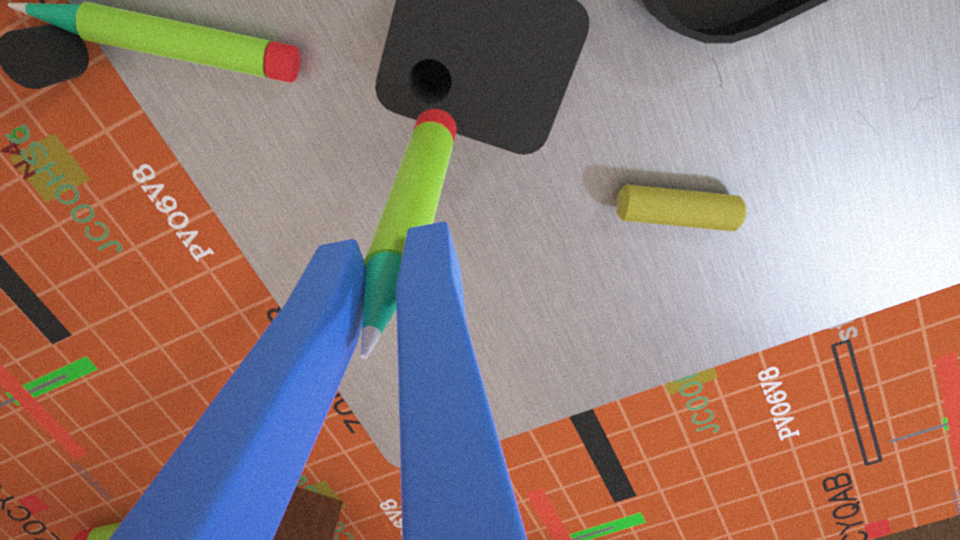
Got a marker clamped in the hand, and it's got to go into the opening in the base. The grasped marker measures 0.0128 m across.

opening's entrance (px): [430, 81]
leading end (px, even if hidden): [436, 126]
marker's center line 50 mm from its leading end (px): [408, 214]
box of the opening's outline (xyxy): [408, 58, 451, 103]
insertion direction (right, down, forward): [0.02, -0.45, 0.89]
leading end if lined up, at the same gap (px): [427, 86]
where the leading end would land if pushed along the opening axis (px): [438, 120]

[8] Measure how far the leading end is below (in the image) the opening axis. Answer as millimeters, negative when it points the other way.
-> +12.4

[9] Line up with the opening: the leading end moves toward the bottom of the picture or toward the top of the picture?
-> up

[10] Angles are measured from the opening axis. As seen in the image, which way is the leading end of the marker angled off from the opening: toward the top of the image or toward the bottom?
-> top

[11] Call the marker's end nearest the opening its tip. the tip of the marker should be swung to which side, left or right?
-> left
